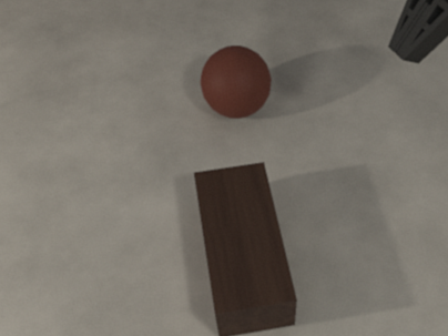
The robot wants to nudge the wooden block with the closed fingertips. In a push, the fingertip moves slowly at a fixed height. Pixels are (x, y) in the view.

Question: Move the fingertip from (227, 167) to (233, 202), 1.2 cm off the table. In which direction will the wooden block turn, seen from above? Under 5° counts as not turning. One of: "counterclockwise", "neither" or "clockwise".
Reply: neither
